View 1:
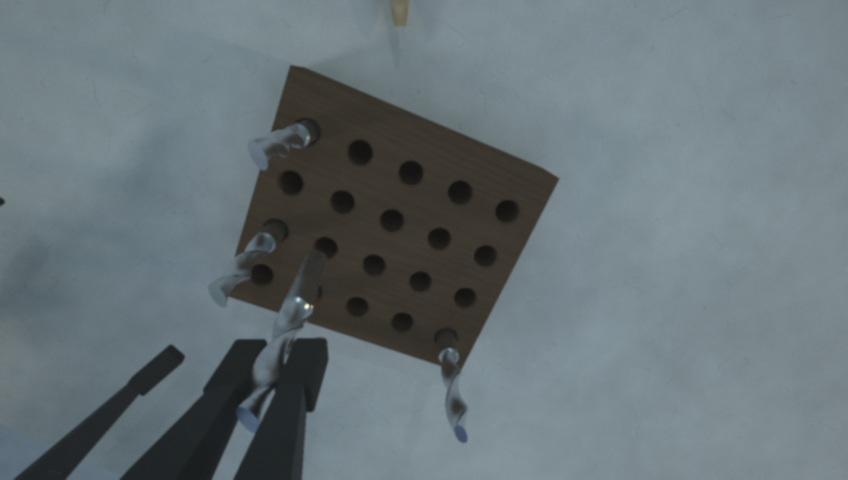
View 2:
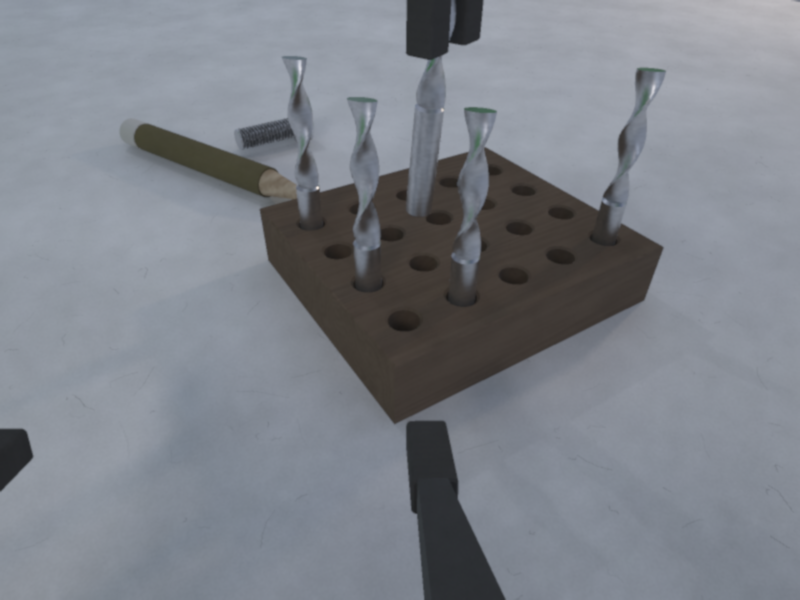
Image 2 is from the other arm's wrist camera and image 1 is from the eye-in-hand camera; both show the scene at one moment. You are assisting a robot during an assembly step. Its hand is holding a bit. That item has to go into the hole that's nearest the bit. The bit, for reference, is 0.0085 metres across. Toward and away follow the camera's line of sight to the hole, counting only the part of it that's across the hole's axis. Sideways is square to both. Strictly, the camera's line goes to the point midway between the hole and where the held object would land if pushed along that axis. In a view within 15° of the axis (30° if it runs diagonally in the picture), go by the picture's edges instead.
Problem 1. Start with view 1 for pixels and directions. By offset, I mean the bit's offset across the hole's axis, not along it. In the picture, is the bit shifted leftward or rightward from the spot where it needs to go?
It's shifted leftward.
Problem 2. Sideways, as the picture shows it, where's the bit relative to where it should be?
Too far left
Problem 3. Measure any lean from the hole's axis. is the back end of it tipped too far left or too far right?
right
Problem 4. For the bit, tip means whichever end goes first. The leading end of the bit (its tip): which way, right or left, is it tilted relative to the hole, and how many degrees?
Left, 2.0°
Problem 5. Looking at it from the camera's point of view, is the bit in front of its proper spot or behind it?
front
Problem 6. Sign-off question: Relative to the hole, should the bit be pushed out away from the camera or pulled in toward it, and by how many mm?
Out away from the camera, 2.6 mm
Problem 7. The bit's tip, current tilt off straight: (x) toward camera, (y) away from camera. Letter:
x
